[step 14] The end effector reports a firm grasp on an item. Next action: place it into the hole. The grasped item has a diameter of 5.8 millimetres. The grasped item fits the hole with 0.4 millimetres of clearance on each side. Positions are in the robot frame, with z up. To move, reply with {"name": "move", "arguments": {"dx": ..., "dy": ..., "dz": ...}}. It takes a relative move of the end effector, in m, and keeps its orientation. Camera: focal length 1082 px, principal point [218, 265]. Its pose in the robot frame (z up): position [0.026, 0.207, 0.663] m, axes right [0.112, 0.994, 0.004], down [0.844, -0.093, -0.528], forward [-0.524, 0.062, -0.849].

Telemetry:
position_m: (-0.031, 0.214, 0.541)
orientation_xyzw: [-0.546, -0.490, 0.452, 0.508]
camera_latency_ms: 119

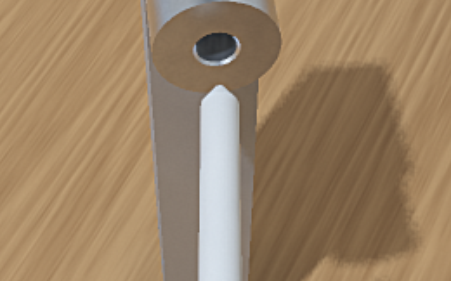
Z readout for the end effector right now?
0.541 m
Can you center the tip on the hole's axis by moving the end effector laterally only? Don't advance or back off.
{"name": "move", "arguments": {"dx": 0.000, "dy": 0.000, "dz": -0.001}}
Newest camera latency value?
119 ms
